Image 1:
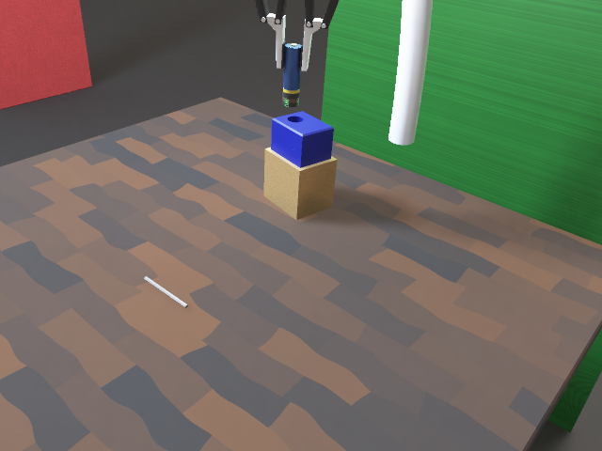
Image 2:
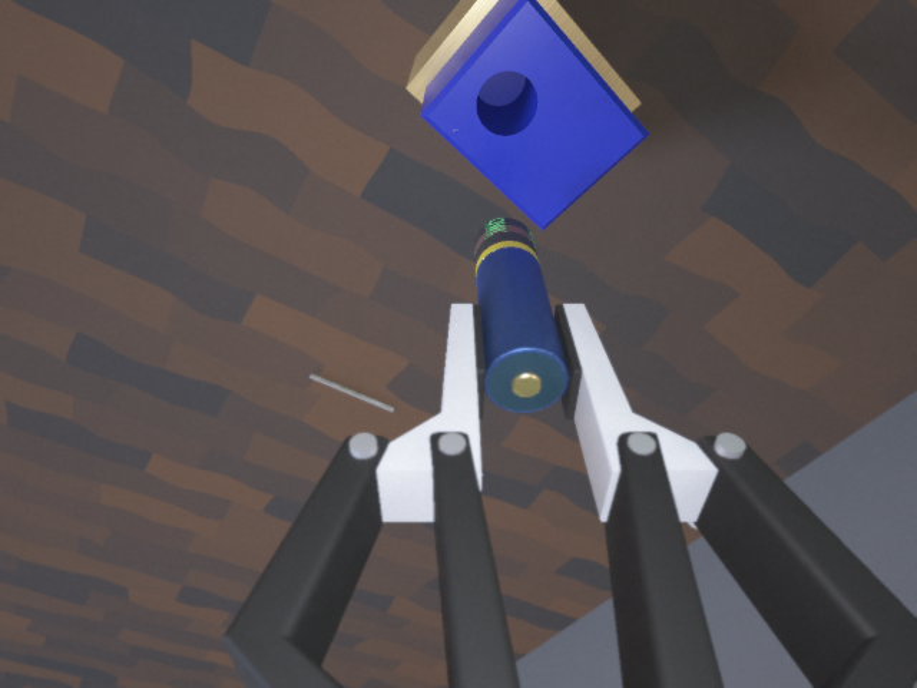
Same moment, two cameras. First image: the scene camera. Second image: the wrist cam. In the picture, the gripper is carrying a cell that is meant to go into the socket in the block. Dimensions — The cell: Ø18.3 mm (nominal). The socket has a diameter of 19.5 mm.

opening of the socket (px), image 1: (295, 119)
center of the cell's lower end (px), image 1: (290, 104)
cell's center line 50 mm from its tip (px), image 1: (293, 59)
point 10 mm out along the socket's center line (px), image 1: (295, 111)
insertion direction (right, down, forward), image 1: [-0.05, 0.84, 0.55]
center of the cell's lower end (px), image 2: (503, 244)
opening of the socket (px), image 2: (506, 104)
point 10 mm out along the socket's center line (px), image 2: (509, 112)
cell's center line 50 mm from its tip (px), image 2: (519, 341)
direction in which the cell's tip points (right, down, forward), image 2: [0.00, -0.60, 0.80]
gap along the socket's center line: 31 mm
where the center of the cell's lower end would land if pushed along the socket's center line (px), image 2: (497, 205)
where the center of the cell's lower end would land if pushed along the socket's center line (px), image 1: (289, 130)
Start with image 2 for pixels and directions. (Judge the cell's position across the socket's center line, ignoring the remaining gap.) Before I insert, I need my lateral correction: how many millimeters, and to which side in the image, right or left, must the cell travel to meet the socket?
9 mm, right
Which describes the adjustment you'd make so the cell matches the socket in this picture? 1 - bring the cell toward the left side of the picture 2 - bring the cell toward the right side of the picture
2
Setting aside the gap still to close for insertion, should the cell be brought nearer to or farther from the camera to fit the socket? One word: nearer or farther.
nearer
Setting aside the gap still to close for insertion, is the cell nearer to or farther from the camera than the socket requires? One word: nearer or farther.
farther
